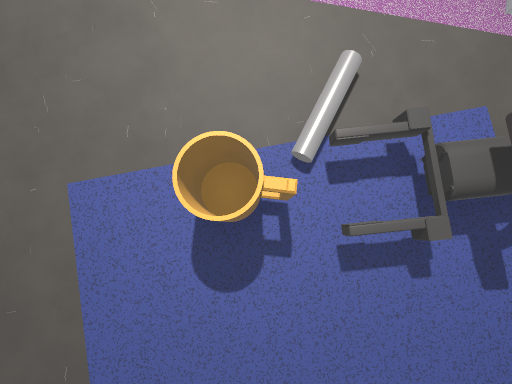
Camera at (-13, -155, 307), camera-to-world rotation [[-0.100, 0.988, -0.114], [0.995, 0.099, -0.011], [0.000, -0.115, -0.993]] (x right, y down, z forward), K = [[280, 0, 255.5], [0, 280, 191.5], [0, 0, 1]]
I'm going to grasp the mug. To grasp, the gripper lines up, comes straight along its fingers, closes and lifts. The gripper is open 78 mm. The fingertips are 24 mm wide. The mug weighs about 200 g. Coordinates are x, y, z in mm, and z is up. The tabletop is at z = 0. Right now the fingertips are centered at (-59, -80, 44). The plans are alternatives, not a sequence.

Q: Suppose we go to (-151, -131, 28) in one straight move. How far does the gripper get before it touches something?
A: About 52 mm

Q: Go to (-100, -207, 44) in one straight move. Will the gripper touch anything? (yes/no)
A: yes

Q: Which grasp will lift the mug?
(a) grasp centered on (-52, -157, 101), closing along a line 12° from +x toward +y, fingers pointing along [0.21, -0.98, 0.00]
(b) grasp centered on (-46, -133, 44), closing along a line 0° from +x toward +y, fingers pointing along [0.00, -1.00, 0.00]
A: (b)

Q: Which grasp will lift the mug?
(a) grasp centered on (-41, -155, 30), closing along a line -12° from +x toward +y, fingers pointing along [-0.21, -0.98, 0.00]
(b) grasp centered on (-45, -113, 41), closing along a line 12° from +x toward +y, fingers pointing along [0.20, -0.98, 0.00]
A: (a)

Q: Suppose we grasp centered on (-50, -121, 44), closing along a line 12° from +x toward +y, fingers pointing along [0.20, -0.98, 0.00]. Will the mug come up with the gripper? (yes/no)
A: no

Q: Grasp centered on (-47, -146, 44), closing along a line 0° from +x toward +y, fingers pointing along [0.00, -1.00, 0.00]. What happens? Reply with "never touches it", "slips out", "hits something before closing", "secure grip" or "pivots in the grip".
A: secure grip

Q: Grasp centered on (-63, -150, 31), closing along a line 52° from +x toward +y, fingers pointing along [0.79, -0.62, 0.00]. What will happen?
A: The body of the gripper hits the solid steel rod on the way in.
